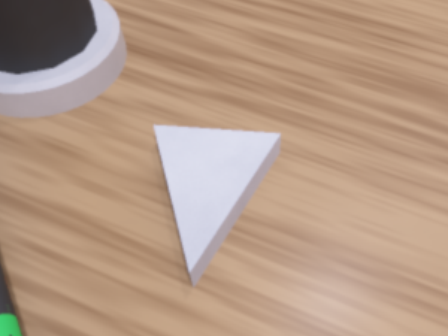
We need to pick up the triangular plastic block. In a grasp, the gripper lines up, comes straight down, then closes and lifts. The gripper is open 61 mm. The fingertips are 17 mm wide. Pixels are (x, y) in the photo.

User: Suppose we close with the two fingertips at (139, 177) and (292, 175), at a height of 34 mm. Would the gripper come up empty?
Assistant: Yes
